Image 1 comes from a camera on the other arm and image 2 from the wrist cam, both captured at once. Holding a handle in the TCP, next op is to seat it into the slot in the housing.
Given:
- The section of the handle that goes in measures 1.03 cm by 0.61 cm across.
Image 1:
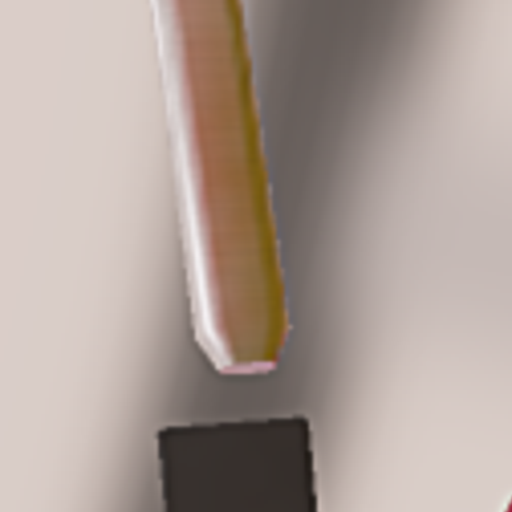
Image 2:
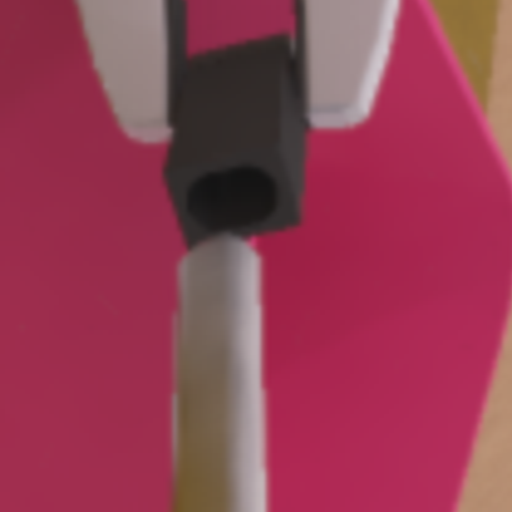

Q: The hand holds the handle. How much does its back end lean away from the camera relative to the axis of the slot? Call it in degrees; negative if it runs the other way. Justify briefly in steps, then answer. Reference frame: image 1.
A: Leading end at [247, 368]
30 mm back along its center line: [210, 104]
If it were straight, that would be at [220, 90]
The difference has a component of 11.4 px away from the camera
At about 3.46 px/mm, that's 11.4 / 3.46 = 3.3 mm
Its back end leans asin(3.3 / 30) = 6° that way, so its leading end points towards the camera
=> 6
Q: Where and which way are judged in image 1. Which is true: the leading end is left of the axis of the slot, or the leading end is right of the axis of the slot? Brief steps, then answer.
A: Leading end at [247, 368], slot at [232, 429]
Gap along the axis ≈ 7.0 mm
Pushed straight in, it lands at [254, 432]
Its miss has a component of 21.8 px right
Scale that way ≈ 9.4 px/mm
Offset = 21.8 / 9.4 = 2.3 mm
=> Right
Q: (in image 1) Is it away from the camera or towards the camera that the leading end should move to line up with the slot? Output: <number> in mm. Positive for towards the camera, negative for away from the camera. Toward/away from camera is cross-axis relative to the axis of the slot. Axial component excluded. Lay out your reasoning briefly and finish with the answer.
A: Image 1: leading end at [247, 368], slot at [232, 429]
Image 2: leading end at [217, 250], slot at [232, 198]
Let g be the gap along the axis, d the offset away from image 1's camera, and s the offset to the right in image 1
s ≈ 2.3 mm
In image 1 it looks 6.4 mm out along the axis: 0.99 g - 0.14 d = 6.4
In image 2 it looks 6.4 mm out along the axis: 0.39 g + 0.85 d + 0.35 s = 6.4
Solving: g = 6.9 mm, d = 3.4 mm
=> 3.4
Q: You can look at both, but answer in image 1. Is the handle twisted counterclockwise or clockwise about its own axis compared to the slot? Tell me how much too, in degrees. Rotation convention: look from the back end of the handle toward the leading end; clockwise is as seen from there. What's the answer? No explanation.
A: Counterclockwise, 7 degrees
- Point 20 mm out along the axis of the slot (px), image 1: [213, 240]
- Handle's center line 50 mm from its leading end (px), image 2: [217, 497]
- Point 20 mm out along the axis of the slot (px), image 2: [222, 267]
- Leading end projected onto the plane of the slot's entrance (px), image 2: [221, 227]
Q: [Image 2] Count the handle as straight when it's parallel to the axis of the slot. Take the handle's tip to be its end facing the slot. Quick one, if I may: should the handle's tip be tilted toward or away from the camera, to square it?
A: Away
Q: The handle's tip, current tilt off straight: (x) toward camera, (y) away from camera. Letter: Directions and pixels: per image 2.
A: x
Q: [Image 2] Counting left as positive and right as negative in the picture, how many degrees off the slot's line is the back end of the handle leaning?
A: -5°
